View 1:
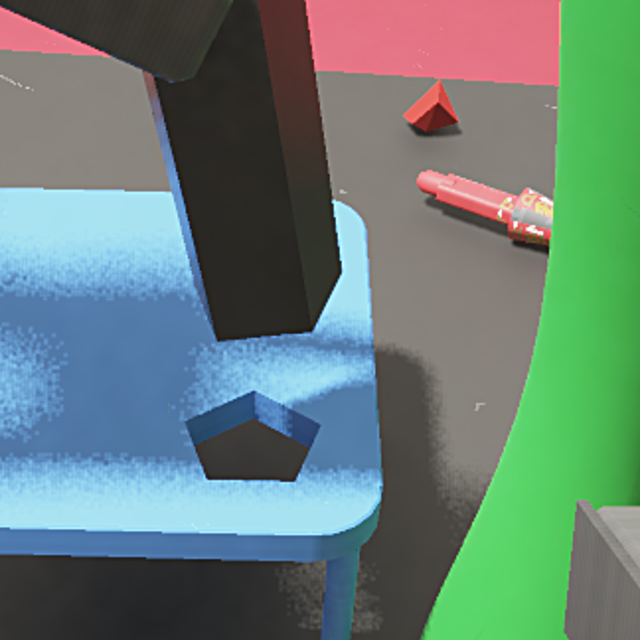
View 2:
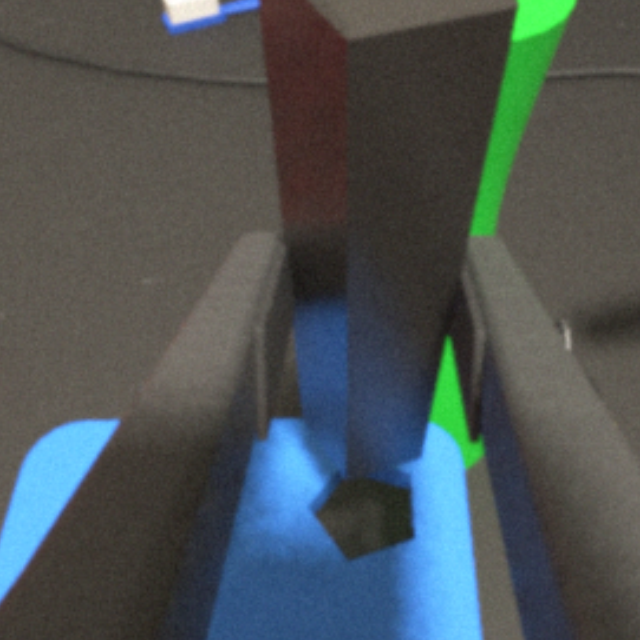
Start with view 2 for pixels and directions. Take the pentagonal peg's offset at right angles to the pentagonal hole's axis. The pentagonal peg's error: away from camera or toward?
Away from the camera.

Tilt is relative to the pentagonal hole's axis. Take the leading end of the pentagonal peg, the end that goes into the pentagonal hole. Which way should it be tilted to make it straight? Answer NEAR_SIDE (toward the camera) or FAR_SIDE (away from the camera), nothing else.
NEAR_SIDE

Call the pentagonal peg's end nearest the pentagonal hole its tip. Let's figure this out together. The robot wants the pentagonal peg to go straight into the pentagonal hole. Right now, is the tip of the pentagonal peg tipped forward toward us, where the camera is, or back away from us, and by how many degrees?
Back away from us, 10 degrees.

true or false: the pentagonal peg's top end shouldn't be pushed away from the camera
false
